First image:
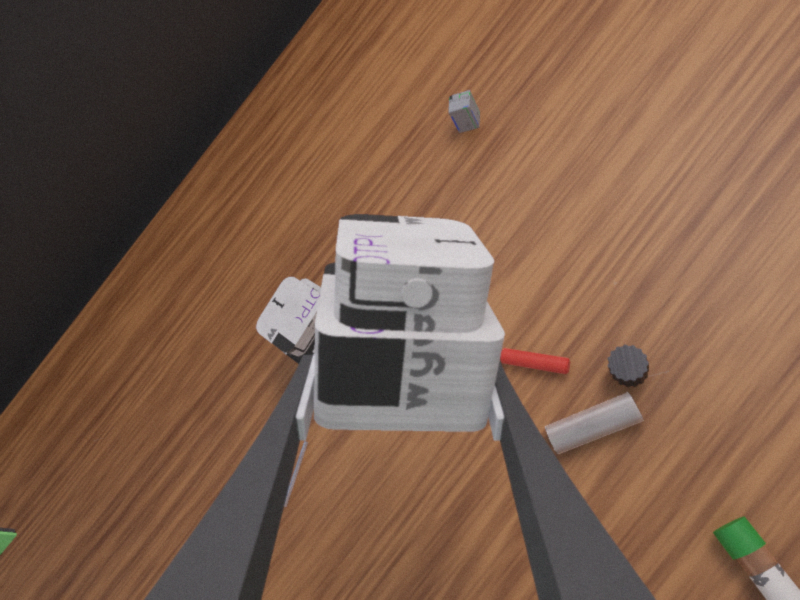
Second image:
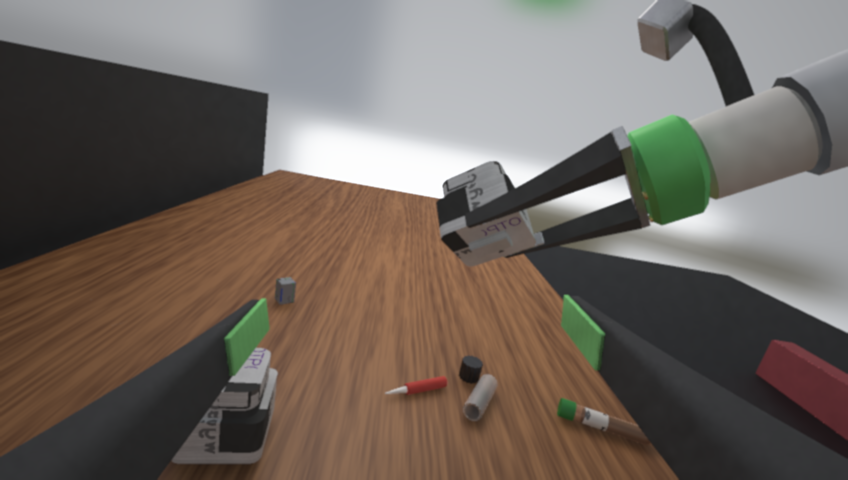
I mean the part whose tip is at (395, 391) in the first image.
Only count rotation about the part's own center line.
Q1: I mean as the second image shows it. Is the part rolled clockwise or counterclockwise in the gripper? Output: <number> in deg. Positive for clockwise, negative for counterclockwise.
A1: 5
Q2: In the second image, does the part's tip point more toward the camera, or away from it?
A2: Toward
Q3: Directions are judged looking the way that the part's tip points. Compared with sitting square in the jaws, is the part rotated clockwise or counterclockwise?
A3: Counterclockwise
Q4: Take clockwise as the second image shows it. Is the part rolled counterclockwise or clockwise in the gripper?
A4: Clockwise
